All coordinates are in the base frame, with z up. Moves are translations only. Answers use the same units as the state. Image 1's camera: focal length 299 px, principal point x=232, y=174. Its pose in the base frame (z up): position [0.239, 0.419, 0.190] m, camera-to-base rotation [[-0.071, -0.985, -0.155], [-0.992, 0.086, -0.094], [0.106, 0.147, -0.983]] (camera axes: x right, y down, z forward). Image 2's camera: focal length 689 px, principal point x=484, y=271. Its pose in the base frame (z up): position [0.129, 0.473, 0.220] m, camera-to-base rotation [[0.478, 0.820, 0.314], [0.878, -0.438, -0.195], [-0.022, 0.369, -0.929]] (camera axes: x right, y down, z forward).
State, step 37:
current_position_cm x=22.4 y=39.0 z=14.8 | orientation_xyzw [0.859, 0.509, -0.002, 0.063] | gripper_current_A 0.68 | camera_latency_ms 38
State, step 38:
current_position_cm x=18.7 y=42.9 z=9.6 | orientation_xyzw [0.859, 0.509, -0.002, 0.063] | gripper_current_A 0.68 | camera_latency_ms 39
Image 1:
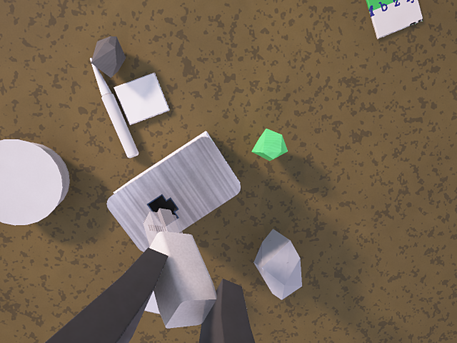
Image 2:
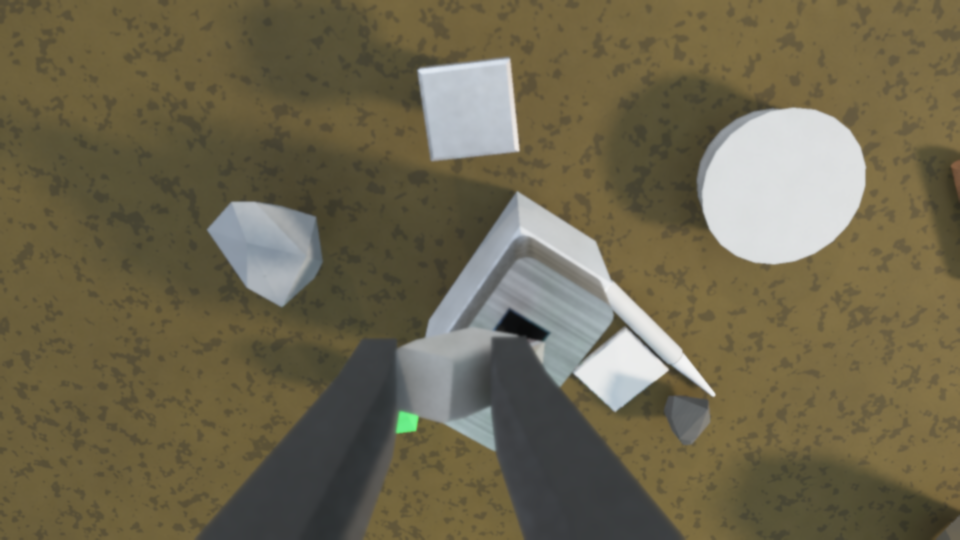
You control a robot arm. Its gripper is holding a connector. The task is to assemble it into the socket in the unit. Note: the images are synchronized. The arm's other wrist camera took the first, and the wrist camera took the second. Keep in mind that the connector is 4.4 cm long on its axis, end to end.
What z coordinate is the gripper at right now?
9.6 cm
